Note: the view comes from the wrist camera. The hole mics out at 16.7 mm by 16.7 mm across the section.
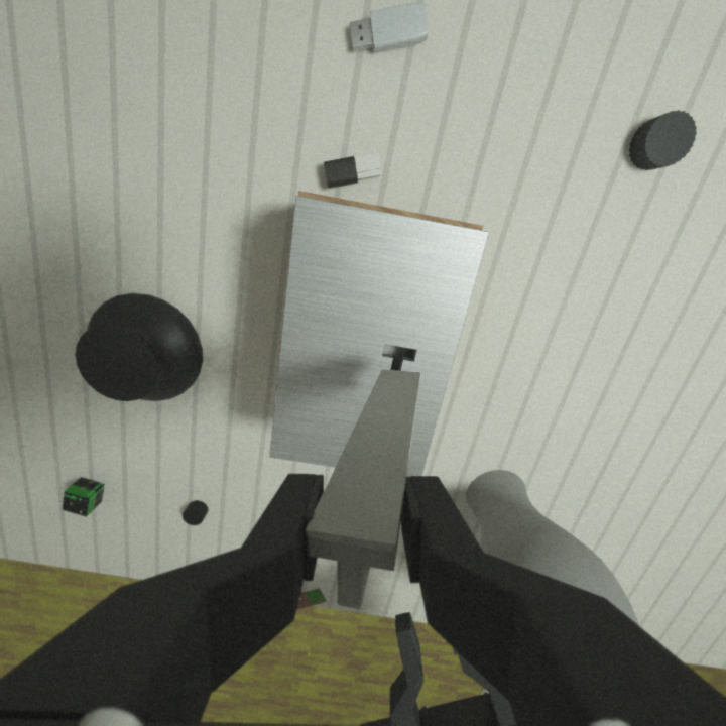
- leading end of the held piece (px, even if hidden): [400, 388]
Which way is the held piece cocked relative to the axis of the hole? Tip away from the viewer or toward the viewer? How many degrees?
away, 5 degrees
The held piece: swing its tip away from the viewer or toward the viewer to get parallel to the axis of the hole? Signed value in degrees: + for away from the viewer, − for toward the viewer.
-5
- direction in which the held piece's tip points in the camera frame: [0.20, -0.29, 0.94]
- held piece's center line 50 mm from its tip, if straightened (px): [415, 458]
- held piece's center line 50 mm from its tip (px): [383, 450]
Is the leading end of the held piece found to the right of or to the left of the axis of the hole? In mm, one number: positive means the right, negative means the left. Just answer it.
-1.4
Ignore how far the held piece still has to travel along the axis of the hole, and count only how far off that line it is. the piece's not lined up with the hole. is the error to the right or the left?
to the left
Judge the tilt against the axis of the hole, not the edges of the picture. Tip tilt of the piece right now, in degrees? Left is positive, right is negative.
-10°
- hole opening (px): [397, 362]
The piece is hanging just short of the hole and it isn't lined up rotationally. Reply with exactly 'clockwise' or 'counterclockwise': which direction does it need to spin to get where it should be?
clockwise
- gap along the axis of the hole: 34.2 mm
